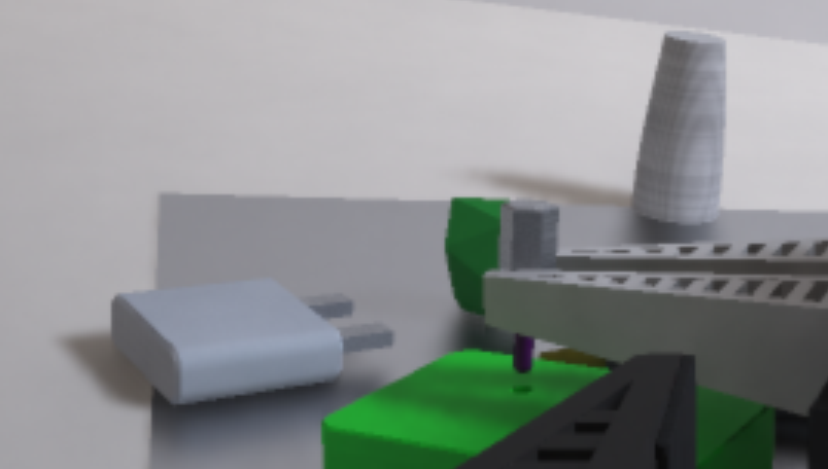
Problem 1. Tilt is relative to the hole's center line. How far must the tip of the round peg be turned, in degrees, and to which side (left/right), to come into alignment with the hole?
4 degrees, right
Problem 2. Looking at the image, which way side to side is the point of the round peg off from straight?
Left
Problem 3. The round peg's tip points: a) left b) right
a
